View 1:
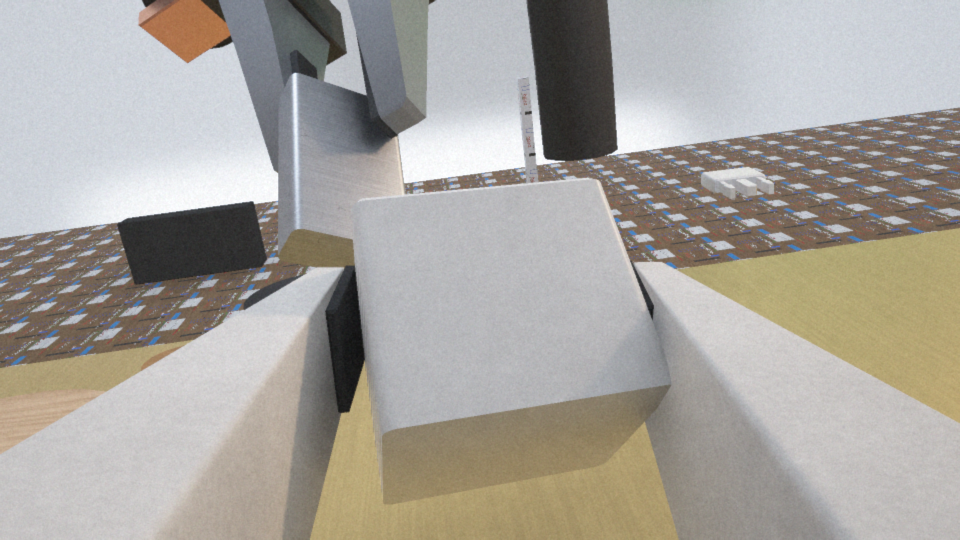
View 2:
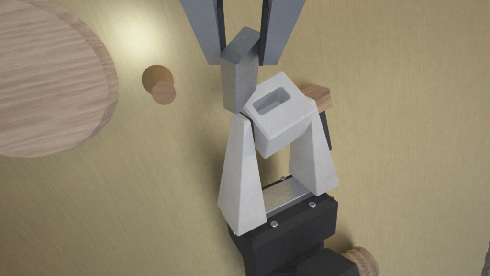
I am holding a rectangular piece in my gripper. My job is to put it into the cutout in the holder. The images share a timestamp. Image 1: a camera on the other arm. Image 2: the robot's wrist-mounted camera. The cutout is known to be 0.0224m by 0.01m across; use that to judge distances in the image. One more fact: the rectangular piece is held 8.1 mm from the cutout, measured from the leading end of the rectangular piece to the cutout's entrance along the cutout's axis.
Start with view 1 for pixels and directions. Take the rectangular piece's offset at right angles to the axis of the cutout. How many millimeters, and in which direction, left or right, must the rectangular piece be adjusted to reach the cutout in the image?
17.6 mm, right

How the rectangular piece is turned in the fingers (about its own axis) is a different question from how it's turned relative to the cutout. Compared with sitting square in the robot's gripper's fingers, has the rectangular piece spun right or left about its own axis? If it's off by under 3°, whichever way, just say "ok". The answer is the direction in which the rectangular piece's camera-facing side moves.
left

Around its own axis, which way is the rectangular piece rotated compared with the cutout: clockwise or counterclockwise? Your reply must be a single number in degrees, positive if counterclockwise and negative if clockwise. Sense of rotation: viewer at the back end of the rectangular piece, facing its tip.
25

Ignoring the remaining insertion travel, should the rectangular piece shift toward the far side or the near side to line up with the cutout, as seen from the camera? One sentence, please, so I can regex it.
It should shift toward the near side.

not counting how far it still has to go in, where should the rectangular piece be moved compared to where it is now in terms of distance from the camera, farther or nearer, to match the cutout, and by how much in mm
nearer, 5.7 mm

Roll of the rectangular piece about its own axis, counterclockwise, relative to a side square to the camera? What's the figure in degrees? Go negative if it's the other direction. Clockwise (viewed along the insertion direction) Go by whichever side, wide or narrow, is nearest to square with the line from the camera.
24

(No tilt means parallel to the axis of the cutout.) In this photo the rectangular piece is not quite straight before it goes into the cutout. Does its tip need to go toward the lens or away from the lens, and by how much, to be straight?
Away from the lens, 3°

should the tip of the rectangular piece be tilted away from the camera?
yes

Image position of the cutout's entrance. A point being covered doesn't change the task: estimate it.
[456, 261]

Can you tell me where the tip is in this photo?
[347, 256]

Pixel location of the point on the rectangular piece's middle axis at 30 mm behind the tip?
[339, 132]

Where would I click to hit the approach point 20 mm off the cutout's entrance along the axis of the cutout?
[435, 166]

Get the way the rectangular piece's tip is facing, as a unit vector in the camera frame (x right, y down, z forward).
[0.16, 0.82, -0.54]

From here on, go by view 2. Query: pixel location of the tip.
[240, 97]

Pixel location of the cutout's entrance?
[271, 100]

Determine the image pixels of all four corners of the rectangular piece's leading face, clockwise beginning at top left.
[243, 80], [257, 87], [237, 115], [222, 107]

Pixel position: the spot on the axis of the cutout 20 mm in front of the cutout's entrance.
[275, 79]

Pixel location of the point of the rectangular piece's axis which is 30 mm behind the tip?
[240, 57]

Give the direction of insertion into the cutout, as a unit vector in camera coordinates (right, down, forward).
[0.00, 0.41, 0.91]

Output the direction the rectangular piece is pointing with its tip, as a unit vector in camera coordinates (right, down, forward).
[-0.02, 0.47, 0.88]

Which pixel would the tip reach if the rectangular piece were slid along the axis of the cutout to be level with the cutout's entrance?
[240, 104]

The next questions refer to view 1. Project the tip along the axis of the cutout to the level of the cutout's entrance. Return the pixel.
[352, 297]

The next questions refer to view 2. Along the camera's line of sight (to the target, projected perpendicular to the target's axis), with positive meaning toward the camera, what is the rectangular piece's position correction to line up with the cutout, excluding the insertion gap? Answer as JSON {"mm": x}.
{"mm": -4.9}

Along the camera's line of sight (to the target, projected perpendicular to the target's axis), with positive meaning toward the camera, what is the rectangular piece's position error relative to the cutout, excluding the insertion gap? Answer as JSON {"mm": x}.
{"mm": 4.9}
